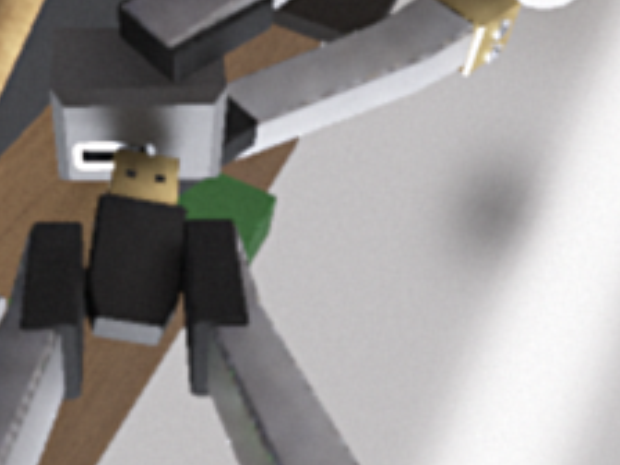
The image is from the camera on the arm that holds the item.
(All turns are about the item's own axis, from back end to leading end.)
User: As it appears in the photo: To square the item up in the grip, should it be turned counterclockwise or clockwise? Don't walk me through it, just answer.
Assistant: Counterclockwise

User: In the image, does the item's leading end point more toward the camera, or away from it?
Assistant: Away

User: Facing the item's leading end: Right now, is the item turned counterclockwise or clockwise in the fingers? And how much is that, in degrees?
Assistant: Counterclockwise, 9°
